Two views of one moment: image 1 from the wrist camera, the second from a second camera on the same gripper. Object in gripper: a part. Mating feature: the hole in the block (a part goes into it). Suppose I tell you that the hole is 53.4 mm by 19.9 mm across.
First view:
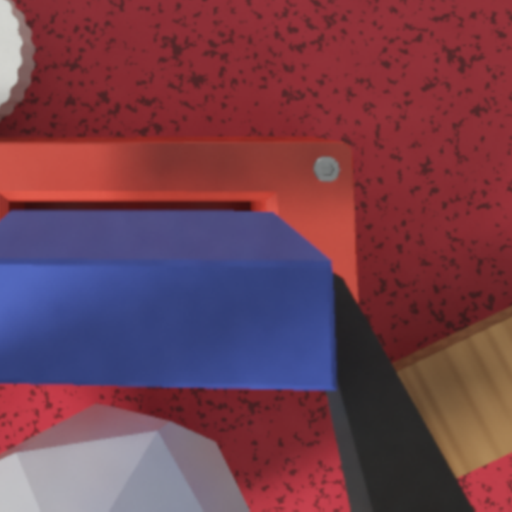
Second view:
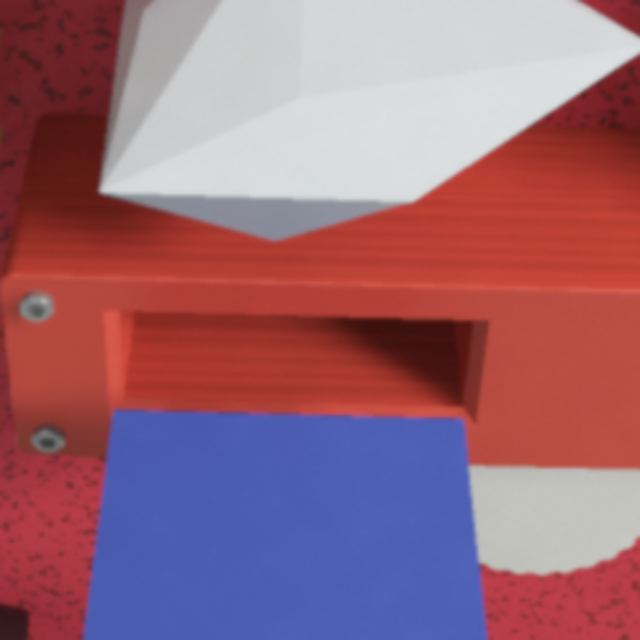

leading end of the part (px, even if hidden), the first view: (141, 254)
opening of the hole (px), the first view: (136, 250)
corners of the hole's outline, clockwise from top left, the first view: (7, 201), (267, 201), (270, 302), (7, 299)
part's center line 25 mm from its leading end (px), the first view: (141, 276)
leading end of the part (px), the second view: (287, 448)
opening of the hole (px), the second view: (294, 369)
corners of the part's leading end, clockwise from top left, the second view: (119, 409), (457, 417), (449, 485), (122, 477)
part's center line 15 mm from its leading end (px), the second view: (286, 540)
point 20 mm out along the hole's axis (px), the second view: (293, 483)
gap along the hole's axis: 13 mm
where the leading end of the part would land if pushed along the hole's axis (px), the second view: (288, 375)
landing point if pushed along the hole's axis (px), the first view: (141, 244)
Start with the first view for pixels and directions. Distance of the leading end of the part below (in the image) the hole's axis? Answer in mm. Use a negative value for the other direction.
-1
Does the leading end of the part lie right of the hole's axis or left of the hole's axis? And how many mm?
1 mm right
